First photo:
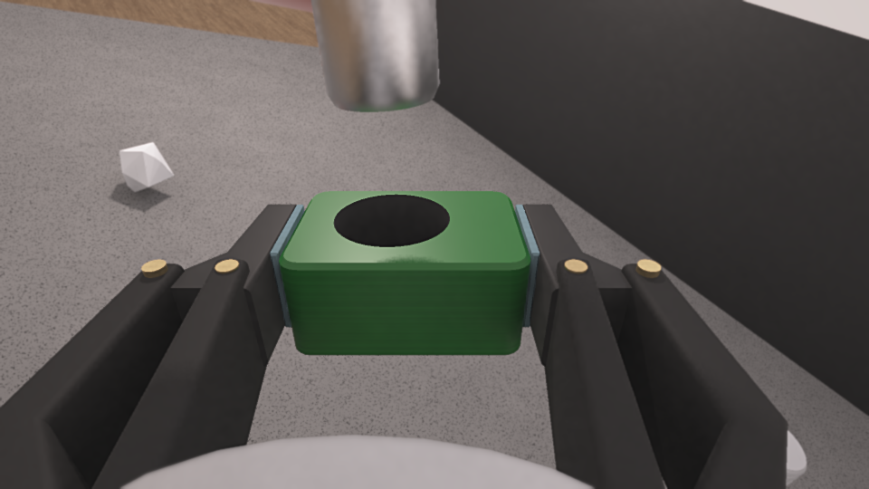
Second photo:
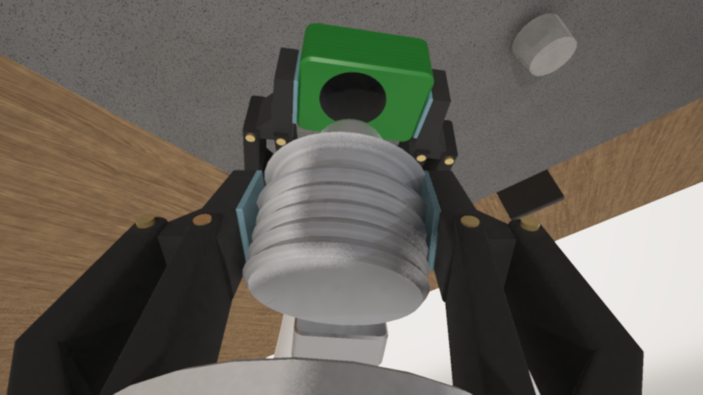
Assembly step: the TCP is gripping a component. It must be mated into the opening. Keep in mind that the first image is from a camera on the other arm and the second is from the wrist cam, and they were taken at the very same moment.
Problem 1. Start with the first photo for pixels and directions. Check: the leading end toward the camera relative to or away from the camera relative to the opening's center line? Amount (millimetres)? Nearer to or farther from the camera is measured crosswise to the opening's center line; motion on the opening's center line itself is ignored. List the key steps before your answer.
The first photo: leading end at (384, 99), opening at (392, 218)
The second photo: leading end at (350, 141), opening at (352, 100)
Let g be the gap along the axis, d the offset away from the first photo's camera, and s the offset to the right in the first photo
s ≈ -0.5 mm
In the first photo it looks 28.3 mm out along the axis: 0.89 g + 0.45 d = 28.3
In the second photo it looks 15.8 mm out along the axis: 0.64 g - 0.77 d + 0.02 s = 15.8
Solving: g = 29.7 mm, d = 4.2 mm
=> Away, 4.2 mm
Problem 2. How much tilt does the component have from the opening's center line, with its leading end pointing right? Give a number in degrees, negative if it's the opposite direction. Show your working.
Leading end at (384, 99)
10 mm back along its center line: (379, 54)
If it were straight, that would be at (381, 54)
The difference has a component of 2.3 px left
At about 4.42 px/mm, that's 2.3 / 4.42 = 0.5 mm
Its tail end leans asin(0.5 / 10) = 3° that way, so its leading end points right
=> 3
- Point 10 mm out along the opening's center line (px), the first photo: (390, 182)
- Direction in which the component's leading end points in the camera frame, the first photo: [0.05, 0.86, 0.50]
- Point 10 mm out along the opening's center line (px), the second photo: (352, 115)
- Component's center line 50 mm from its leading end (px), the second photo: (339, 254)
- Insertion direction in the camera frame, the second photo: [0.02, -0.81, 0.58]
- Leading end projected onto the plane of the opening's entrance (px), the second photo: (352, 93)
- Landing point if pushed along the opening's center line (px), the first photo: (390, 211)
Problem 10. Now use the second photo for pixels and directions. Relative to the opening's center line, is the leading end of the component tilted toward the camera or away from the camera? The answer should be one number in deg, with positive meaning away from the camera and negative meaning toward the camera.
0
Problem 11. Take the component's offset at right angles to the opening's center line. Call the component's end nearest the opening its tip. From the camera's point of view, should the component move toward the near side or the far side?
Toward the far side.
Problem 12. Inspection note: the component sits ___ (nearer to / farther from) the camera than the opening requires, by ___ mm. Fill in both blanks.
Nearer to, 4.2 mm
